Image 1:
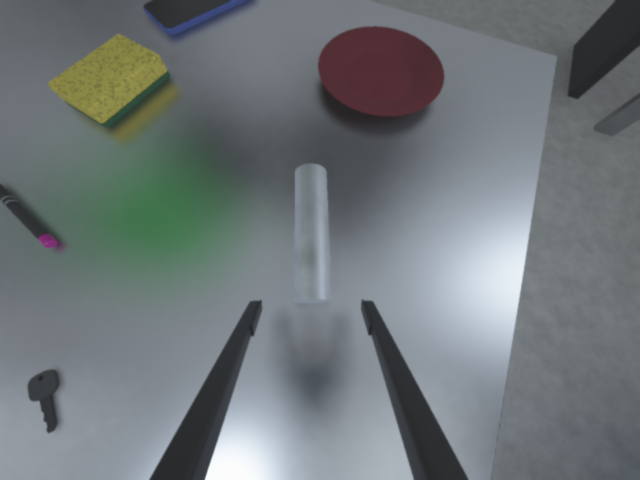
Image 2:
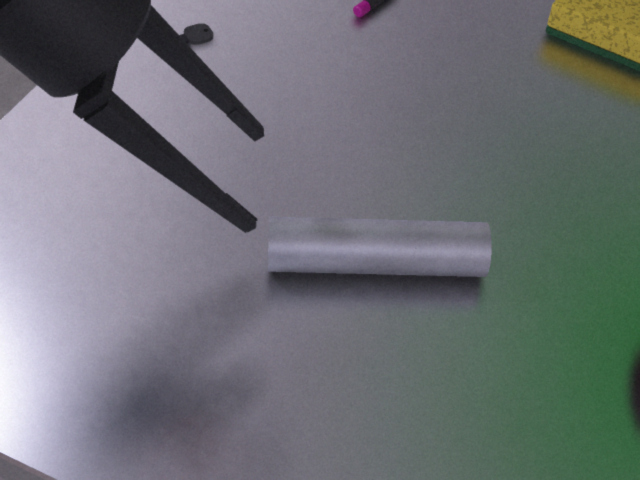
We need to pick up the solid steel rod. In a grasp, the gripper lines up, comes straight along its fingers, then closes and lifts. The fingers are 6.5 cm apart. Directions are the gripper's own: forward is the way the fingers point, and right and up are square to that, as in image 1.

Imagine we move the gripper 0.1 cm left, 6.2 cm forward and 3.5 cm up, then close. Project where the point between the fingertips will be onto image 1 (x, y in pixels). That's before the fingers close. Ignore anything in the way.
[311, 225]

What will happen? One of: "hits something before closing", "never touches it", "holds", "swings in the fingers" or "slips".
never touches it
